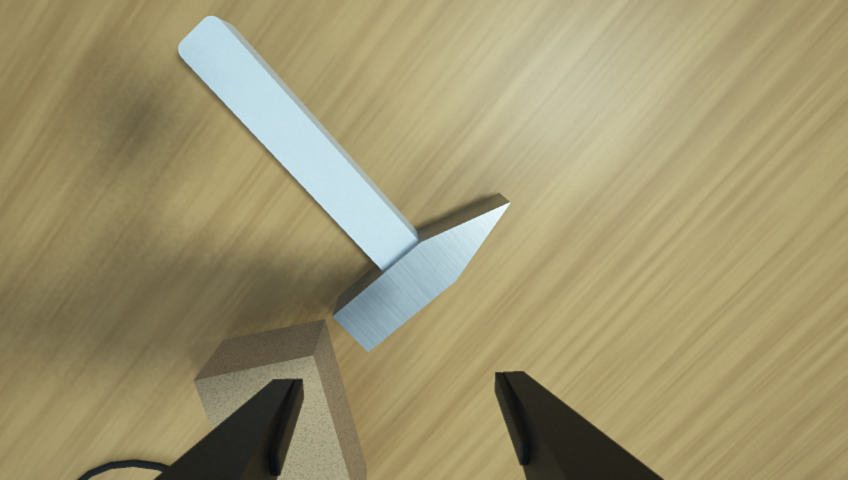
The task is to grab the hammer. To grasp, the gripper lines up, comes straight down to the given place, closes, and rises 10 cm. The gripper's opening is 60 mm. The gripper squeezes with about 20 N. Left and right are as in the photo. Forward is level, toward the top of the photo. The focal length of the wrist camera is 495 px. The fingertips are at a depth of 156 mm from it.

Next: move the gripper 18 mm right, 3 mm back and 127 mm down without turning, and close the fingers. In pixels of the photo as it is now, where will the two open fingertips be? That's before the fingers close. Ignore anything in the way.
[377, 266] and [483, 264]

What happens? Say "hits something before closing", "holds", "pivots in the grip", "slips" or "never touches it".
hits something before closing

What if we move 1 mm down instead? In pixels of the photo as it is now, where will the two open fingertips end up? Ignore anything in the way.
[304, 386] and [494, 380]

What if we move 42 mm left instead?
[164, 392] and [360, 385]

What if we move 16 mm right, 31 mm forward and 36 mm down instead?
[359, 256] and [521, 253]

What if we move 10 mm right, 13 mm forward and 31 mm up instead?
[317, 409] and [558, 400]
